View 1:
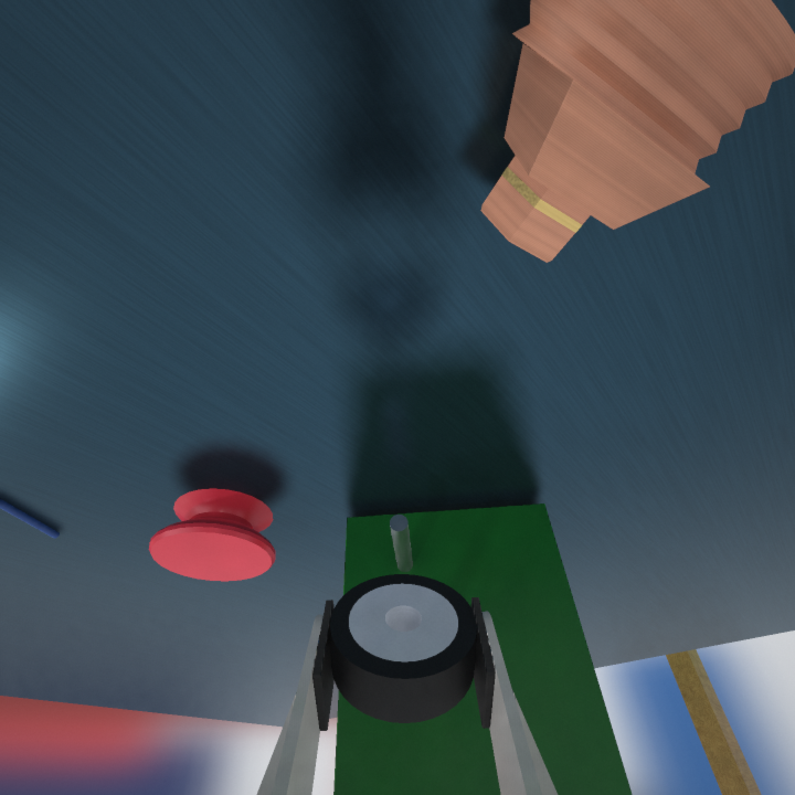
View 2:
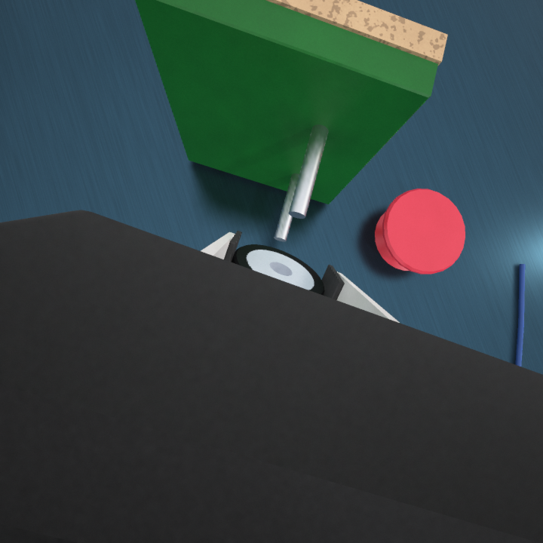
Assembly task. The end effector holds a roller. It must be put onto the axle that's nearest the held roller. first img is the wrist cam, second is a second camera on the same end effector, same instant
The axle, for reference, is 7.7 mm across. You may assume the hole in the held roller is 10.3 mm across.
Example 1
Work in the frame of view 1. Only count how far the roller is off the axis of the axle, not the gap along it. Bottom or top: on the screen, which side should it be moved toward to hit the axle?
top
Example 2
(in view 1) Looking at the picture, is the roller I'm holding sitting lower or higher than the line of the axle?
lower
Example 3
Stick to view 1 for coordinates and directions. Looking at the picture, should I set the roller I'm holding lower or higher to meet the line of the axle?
higher
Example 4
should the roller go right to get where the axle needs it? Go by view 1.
no
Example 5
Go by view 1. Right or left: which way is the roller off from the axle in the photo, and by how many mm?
Right, 1 mm
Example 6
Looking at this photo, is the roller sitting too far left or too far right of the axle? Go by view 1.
It's sitting too far right.
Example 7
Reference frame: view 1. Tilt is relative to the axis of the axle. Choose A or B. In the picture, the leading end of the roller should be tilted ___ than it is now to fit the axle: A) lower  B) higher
B
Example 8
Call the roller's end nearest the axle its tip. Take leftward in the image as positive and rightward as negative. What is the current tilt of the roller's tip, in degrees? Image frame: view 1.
4°
